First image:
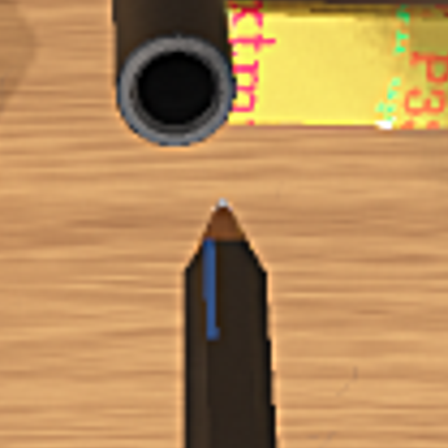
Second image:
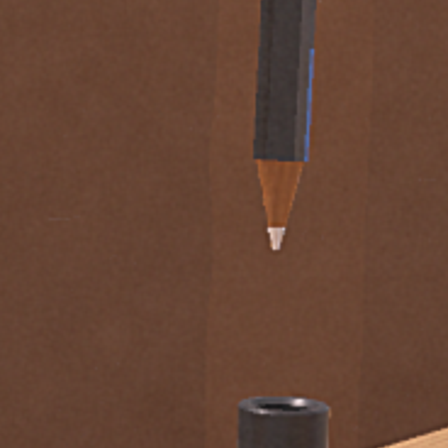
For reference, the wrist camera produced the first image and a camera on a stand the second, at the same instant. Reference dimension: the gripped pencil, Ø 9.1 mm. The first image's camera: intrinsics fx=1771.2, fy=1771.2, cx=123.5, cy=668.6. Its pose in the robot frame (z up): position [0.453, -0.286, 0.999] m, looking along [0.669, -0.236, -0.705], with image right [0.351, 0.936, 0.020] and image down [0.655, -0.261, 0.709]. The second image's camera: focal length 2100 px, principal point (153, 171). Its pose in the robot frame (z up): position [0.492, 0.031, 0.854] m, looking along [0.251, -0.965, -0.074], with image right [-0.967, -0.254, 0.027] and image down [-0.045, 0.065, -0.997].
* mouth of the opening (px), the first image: (176, 92)
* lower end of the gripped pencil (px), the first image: (222, 200)
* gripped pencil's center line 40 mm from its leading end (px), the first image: (229, 409)
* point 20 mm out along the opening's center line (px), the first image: (183, 173)
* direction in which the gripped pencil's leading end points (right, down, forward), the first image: [0.02, -0.71, 0.70]
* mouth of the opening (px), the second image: (283, 404)
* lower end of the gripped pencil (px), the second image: (275, 249)
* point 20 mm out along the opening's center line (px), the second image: (287, 285)
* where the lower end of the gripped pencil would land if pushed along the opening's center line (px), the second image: (270, 407)
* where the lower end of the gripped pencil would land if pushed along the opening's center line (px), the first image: (210, 91)

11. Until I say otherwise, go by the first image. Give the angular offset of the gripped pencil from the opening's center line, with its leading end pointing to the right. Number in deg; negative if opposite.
2
